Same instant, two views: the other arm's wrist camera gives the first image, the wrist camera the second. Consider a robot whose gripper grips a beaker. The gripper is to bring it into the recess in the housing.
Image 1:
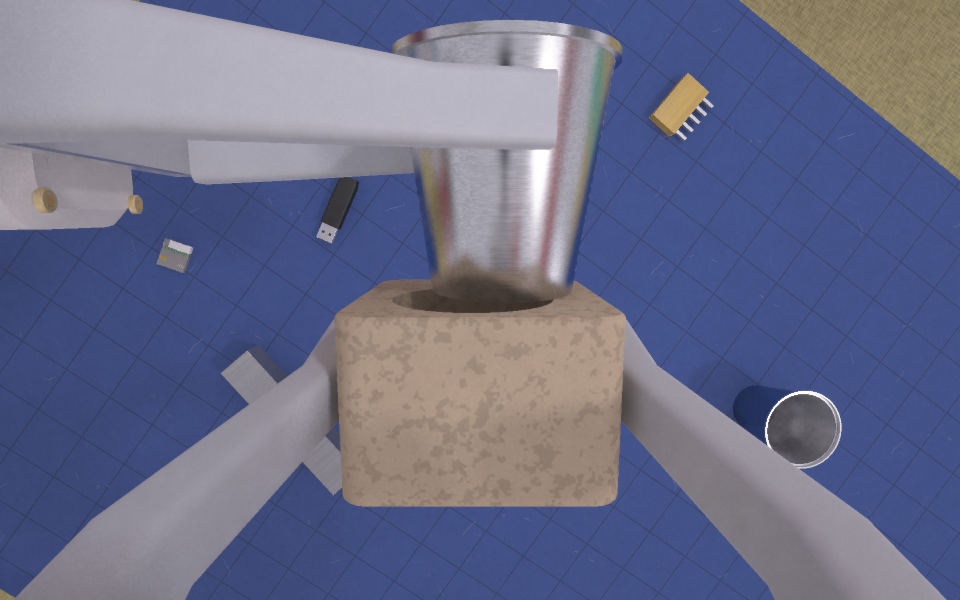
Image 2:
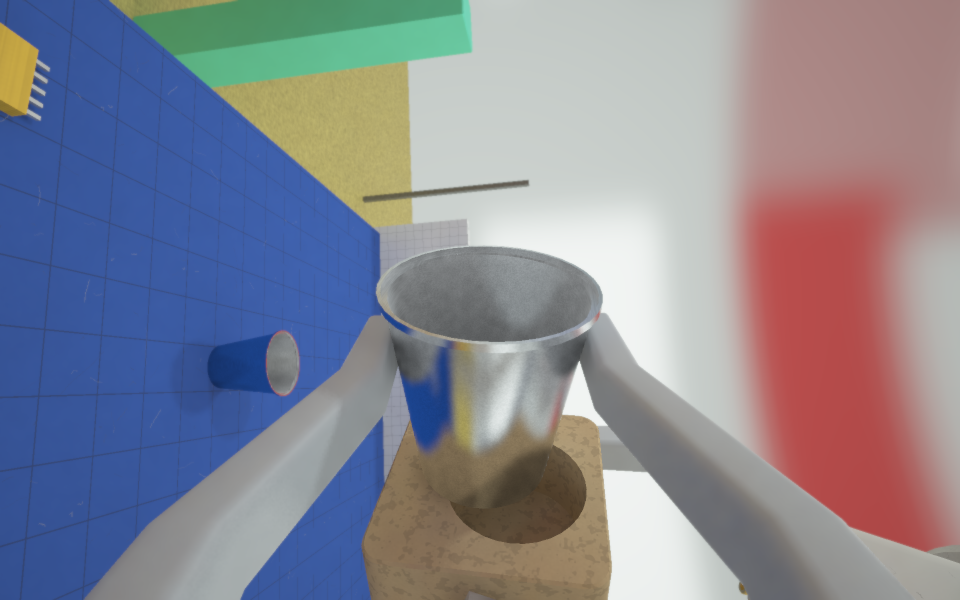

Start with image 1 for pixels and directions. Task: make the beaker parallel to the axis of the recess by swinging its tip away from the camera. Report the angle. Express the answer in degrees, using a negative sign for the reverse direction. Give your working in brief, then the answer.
Tip at [501, 288]
50 mm back along its center line: [504, 89]
If it were straight, that would be at [503, 91]
The difference has a component of 2.2 px nearer to the camera
At about 0.98 px/mm, that's 2.2 / 0.98 = 2.2 mm
Its tail end leans asin(2.2 / 50) = 3° that way, so its tip points further from the camera
So: -3
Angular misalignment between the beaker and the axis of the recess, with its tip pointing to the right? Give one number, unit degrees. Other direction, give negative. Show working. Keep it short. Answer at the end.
Tip at [501, 288]
50 mm back along its center line: [504, 89]
If it were straight, that would be at [503, 91]
The difference has a component of 1.2 px to the right
At about 4.01 px/mm, that's 1.2 / 4.01 = 0.3 mm
Its tail end leans asin(0.3 / 50) = 0° that way
So: 0
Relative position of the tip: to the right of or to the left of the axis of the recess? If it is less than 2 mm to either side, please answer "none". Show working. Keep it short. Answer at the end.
Tip at [501, 288], recess at [472, 298]
Gap along the axis ≈ 1.0 mm
Pushed straight in, it lands at [501, 291]
Its miss has a component of 28.7 px to the right
Scale that way ≈ 3.88 px/mm
Offset = 28.7 / 3.88 = 7.4 mm
So: Right
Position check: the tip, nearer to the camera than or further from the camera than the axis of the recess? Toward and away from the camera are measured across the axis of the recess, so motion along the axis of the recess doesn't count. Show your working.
Image 1: tip at [501, 288], recess at [472, 298]
Image 2: tip at [483, 458], recess at [516, 483]
Let g be the gap along the axis, d the offset away from image 1's camera, and s the offset to the right in image 1
s ≈ 7.4 mm
In image 1 it looks 2.6 mm out along the axis: 0.99 g + 0.16 d = 2.6
In image 2 it looks -10.1 mm across the axis (right is positive): -1.0 d + 0.08 s = -10.1
Solving: g = 0.9 mm, d = 10.7 mm
So: Further
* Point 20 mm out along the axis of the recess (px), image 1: [472, 216]
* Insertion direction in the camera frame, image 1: [0.00, 0.99, 0.16]
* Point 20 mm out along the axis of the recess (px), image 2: [517, 428]
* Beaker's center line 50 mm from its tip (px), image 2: [488, 311]
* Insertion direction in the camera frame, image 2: [0.02, 0.89, 0.45]
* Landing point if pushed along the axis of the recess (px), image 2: [483, 460]
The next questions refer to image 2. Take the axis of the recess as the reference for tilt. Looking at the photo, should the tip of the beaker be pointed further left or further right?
It should be pointed further right.
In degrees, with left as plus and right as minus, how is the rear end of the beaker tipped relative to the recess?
-3°
